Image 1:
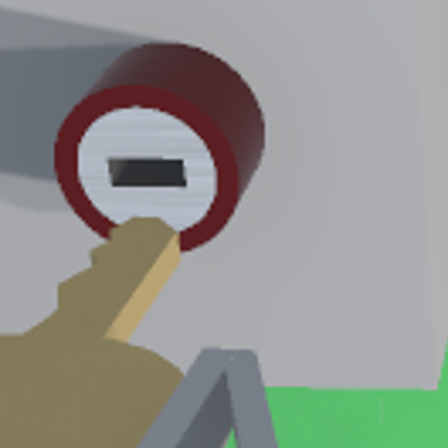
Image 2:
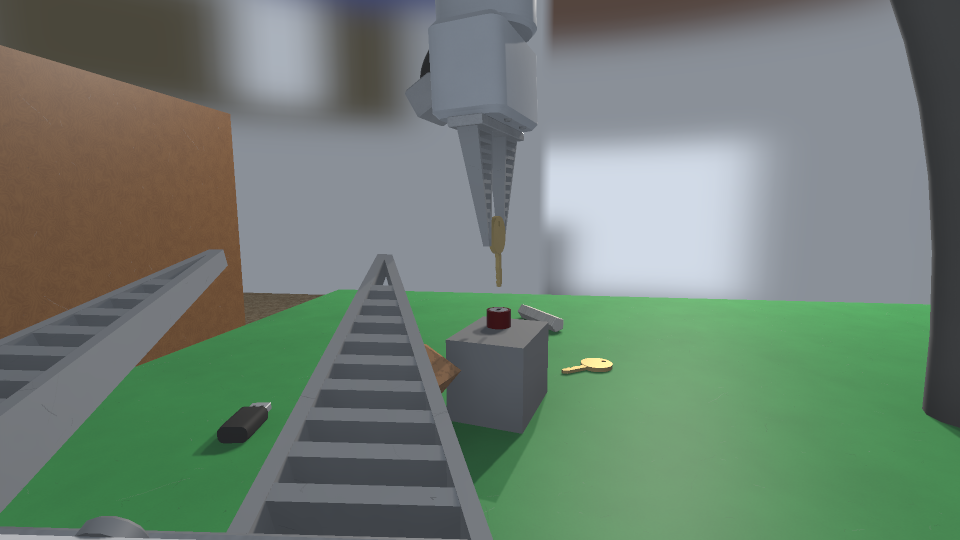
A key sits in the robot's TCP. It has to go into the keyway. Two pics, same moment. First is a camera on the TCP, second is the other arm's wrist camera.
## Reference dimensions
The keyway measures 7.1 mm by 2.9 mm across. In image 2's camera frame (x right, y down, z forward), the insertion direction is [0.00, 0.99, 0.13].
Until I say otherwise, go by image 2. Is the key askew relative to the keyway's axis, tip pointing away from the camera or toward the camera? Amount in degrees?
Away, 1°
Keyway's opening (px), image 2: [498, 309]
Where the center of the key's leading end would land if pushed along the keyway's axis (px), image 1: [191, 160]
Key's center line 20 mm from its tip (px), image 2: [498, 258]
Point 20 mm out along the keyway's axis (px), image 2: [498, 281]
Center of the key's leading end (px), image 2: [499, 286]
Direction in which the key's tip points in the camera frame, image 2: [0.04, 0.99, 0.14]
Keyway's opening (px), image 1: [147, 172]
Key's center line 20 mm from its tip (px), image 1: [70, 335]
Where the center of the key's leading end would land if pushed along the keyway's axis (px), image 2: [498, 308]
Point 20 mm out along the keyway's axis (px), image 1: [84, 266]
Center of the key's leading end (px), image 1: [148, 231]

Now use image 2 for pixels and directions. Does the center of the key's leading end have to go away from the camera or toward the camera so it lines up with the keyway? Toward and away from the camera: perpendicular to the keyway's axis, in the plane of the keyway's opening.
Toward
